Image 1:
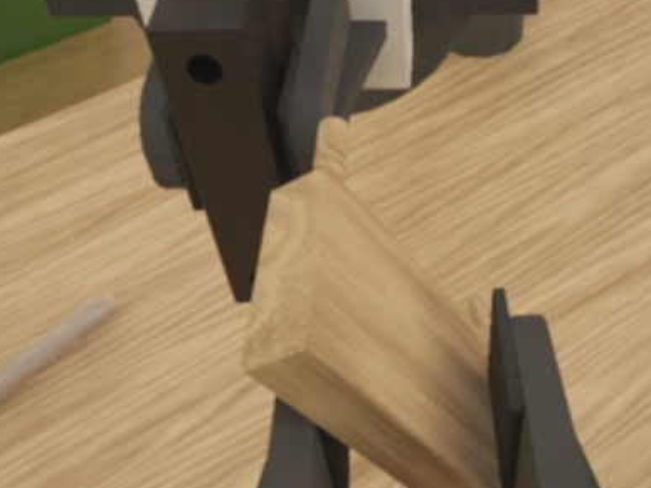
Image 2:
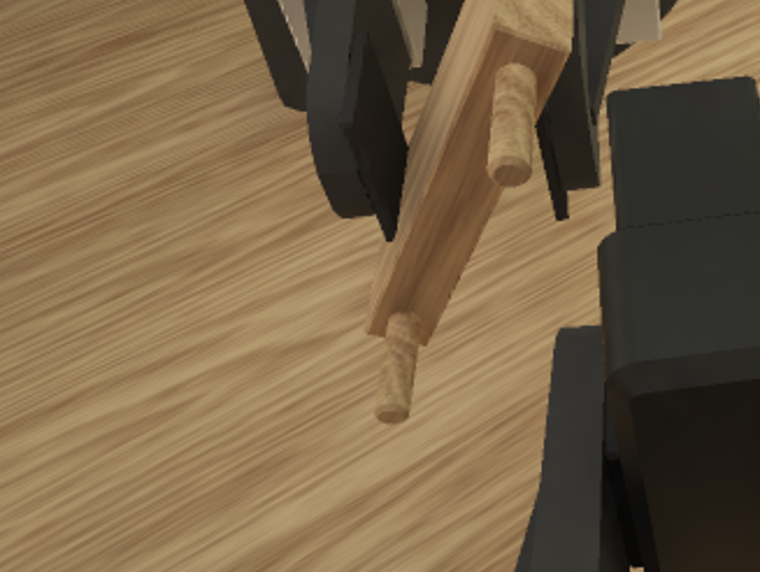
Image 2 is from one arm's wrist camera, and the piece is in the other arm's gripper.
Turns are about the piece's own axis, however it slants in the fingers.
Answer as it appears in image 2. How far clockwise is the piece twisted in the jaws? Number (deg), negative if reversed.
29.3
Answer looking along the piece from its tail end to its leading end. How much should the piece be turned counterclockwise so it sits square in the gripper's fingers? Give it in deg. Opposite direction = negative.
-29.3
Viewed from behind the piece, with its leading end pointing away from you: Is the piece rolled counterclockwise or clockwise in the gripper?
counterclockwise
